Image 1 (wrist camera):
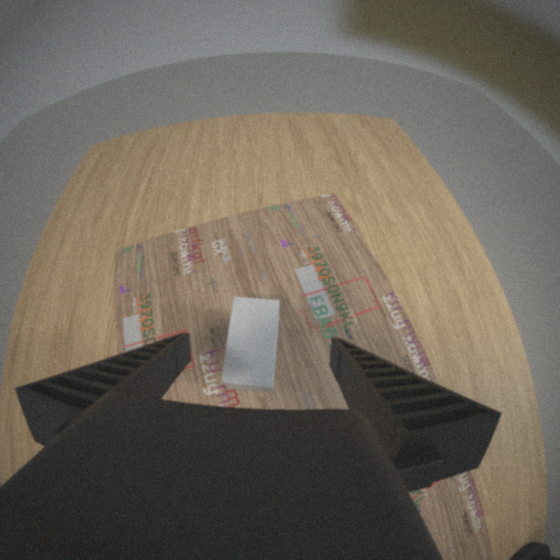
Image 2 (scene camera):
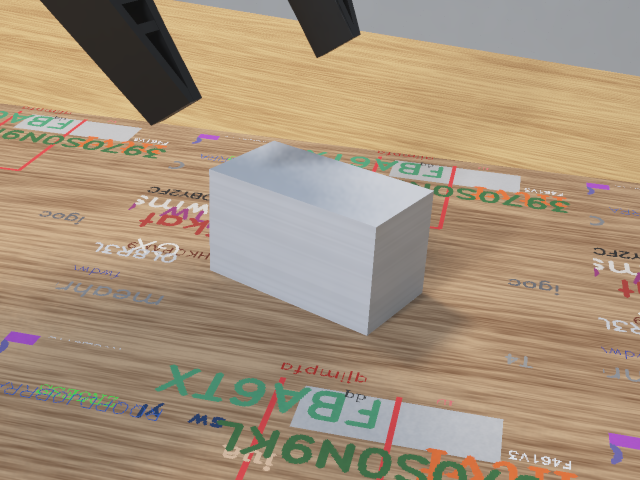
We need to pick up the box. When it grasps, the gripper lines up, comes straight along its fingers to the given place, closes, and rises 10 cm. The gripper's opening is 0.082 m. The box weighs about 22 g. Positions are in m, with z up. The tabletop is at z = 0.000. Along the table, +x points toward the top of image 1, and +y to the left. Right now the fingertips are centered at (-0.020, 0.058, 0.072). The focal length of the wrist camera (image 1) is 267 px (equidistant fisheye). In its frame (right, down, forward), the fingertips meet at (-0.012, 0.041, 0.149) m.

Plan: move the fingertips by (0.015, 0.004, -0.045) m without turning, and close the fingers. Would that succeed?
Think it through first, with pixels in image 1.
Open fingertips: (204, 343) and (312, 347)
Their height above the table: 0.027 m
Way in: clear.
The fingers overlap it by 0.020 m from their tips.
Width at the pads: 0.034 m
Once gripped, the pads press on it head-on.
Weight: about 22 g
Center of mass: (253, 346)
The pads can hold that.
Answer: Yes.

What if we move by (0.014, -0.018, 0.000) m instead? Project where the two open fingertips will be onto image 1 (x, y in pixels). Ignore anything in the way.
(221, 325) and (356, 327)

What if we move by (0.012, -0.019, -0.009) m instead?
(225, 334) and (355, 336)

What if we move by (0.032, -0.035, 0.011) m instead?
(248, 291) and (383, 294)

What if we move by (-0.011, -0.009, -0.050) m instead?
(220, 379) and (330, 381)

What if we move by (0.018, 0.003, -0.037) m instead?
(203, 337) and (314, 340)

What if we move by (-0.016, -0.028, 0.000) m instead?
(235, 376) and (377, 375)

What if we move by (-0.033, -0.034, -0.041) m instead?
(251, 409) and (367, 407)

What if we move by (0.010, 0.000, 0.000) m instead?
(192, 330) and (329, 335)
